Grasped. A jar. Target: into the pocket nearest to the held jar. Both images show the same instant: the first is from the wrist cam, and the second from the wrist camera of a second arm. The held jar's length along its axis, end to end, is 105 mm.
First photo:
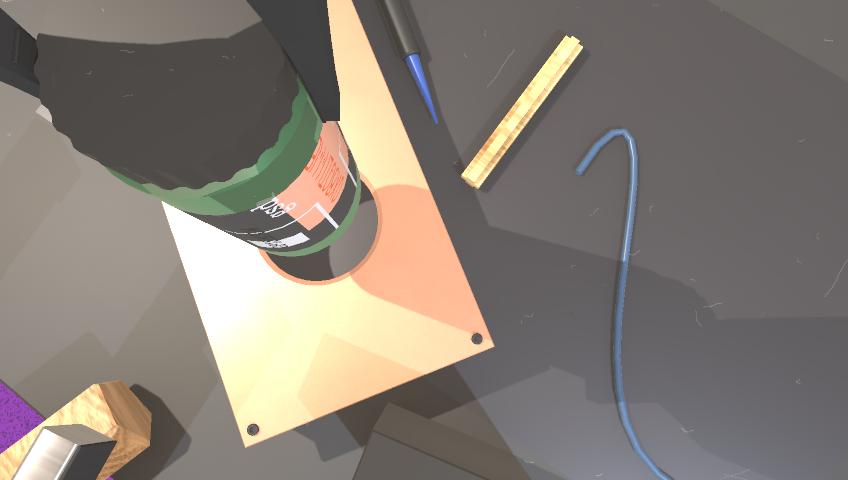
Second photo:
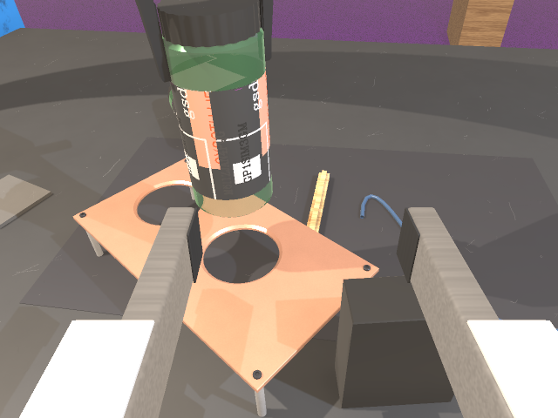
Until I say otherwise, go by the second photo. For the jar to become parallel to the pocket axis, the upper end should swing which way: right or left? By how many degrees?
0°
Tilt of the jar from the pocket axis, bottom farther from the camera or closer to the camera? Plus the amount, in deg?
0°
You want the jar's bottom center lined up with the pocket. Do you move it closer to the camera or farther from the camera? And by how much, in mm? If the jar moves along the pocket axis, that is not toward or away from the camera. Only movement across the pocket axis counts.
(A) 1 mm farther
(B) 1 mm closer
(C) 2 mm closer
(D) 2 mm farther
C
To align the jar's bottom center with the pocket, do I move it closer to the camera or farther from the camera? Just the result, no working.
closer
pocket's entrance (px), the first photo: (317, 220)
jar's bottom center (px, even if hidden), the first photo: (294, 190)
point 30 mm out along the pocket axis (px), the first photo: (302, 205)
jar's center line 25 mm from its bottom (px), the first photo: (276, 171)
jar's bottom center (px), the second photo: (234, 194)
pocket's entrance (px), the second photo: (241, 252)
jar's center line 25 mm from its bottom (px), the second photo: (229, 158)
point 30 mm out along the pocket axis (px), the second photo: (236, 218)
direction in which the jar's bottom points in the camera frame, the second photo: [0.04, 0.76, 0.64]
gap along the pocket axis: 47 mm
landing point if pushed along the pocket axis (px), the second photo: (241, 250)
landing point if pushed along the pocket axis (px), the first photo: (319, 216)
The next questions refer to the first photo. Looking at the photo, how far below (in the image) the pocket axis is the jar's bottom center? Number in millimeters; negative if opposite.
-2
